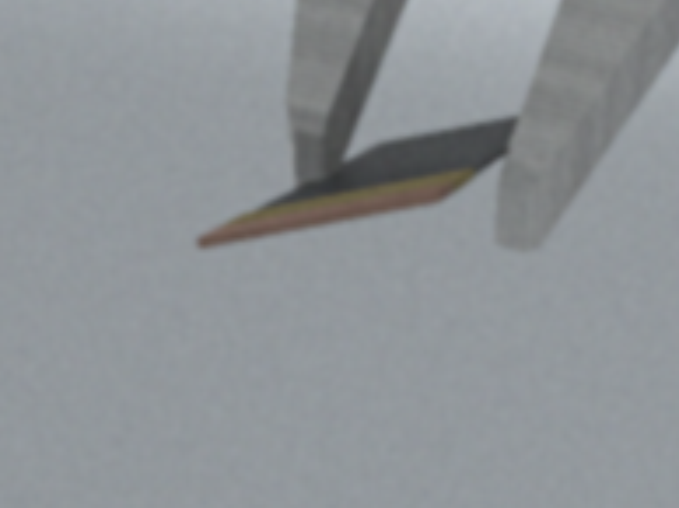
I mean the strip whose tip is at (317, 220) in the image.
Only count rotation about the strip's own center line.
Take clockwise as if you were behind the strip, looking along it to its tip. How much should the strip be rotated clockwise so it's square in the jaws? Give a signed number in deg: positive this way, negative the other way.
-26

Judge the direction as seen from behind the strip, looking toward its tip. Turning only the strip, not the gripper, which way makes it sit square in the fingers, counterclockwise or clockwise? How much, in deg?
26° counterclockwise

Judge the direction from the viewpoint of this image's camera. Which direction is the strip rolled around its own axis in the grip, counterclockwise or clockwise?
Counterclockwise
